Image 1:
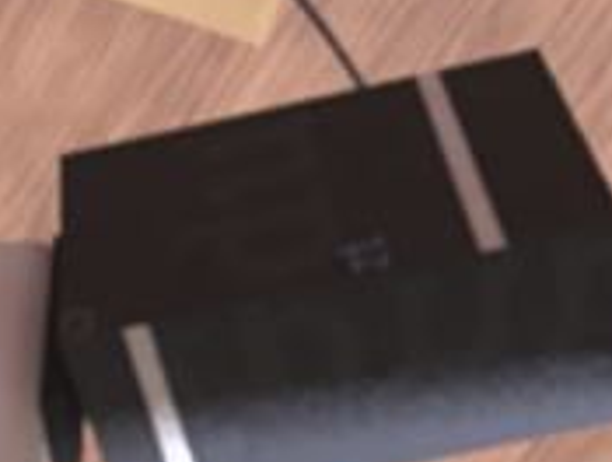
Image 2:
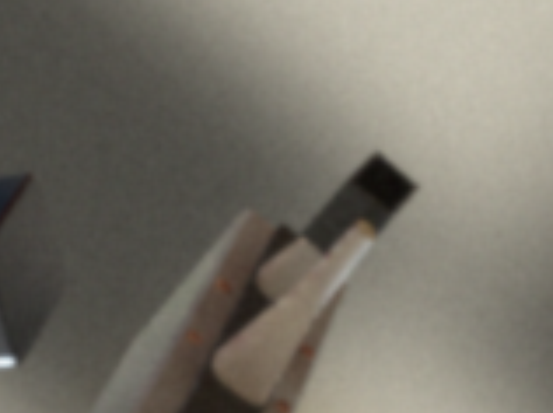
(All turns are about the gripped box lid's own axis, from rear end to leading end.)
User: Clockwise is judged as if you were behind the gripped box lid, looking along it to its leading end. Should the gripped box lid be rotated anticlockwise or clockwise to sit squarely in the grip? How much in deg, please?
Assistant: clockwise, 8 degrees
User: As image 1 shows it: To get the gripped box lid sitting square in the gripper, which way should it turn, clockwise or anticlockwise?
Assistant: clockwise
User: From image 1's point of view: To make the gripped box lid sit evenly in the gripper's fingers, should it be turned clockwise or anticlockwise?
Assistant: clockwise
